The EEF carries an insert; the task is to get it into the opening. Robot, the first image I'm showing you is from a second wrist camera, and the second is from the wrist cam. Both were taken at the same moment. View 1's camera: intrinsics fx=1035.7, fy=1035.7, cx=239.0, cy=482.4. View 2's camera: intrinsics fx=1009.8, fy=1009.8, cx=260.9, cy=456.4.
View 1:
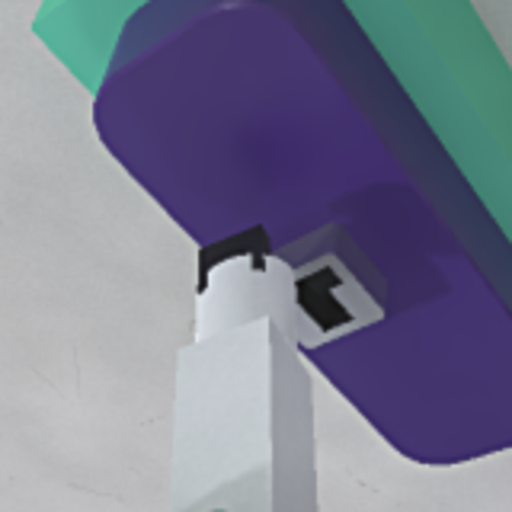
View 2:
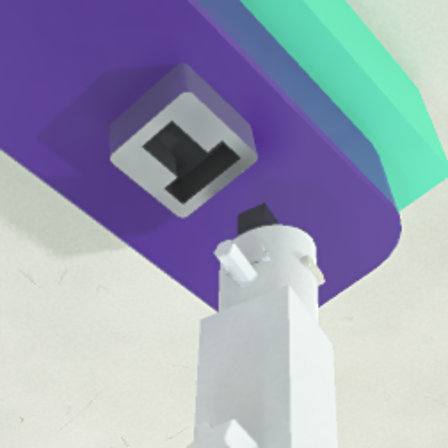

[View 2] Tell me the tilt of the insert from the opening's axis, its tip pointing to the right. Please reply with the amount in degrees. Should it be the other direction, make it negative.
8

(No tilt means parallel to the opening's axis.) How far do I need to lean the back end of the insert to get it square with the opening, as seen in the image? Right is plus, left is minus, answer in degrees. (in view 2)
8°

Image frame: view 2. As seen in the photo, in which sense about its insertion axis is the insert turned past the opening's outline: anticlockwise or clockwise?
clockwise

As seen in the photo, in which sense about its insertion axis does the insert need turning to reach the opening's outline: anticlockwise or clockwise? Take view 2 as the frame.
anticlockwise

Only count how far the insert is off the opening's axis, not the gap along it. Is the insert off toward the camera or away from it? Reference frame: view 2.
away

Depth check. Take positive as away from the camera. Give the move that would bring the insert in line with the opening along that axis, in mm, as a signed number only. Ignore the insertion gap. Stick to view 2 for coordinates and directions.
-11.0

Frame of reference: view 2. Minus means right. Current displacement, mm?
-8.9 mm

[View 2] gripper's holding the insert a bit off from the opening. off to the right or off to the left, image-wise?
to the right

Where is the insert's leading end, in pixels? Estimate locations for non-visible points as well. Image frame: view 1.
(245, 258)

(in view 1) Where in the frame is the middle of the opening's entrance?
(319, 303)

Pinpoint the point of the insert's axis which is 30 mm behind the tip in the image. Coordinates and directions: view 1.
(245, 436)

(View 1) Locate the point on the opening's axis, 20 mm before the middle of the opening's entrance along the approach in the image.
(303, 412)

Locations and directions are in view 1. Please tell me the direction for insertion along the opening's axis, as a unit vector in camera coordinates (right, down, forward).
[0.15, -0.81, 0.57]

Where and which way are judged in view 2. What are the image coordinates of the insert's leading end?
(267, 230)

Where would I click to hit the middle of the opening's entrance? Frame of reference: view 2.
(184, 158)

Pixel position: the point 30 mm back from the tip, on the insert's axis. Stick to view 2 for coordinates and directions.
(267, 403)

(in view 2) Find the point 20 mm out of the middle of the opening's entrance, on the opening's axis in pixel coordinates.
(200, 263)

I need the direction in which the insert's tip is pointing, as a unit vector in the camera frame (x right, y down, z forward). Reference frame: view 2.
[0.01, -0.80, 0.59]

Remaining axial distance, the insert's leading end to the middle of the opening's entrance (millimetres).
3.5 mm

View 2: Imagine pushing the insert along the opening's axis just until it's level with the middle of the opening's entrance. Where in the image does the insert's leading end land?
(264, 213)

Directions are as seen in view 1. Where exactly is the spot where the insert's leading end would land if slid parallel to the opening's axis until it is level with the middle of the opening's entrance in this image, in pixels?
(249, 241)

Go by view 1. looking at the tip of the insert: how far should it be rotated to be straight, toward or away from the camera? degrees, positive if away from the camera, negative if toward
-2°

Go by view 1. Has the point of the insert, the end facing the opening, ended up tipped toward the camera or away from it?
Away from it
